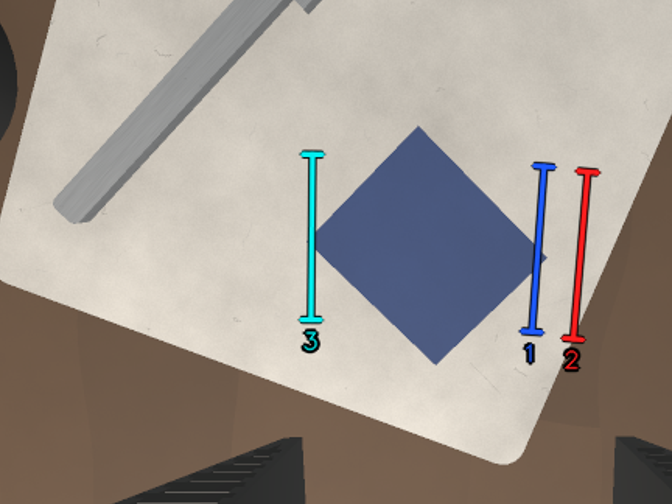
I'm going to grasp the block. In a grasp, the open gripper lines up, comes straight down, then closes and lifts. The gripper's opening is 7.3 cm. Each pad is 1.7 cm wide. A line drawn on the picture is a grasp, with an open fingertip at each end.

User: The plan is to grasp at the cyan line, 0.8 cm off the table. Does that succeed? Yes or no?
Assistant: No
